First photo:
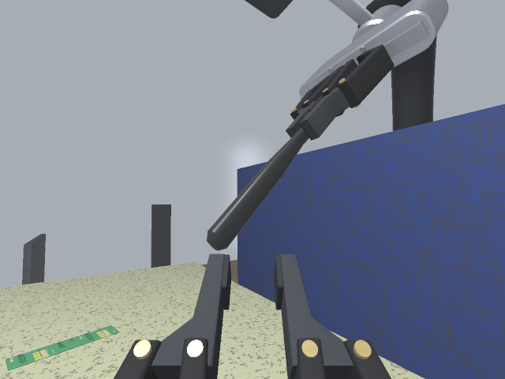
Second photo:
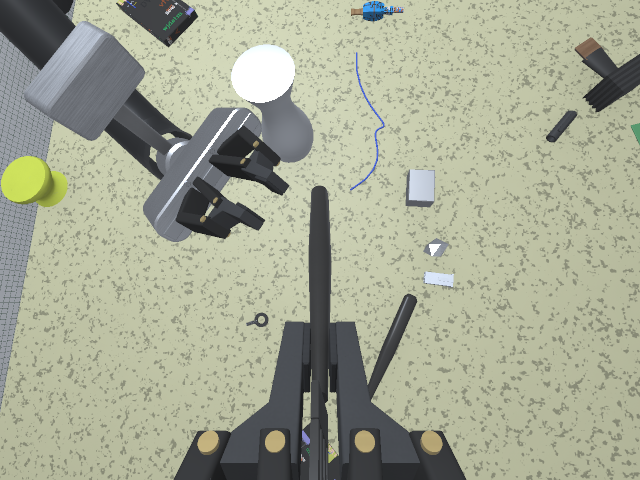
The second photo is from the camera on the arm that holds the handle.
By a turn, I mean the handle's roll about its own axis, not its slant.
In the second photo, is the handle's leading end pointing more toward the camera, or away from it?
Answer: Away
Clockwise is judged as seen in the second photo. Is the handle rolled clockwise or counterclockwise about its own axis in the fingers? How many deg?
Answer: Counterclockwise, 8.5°
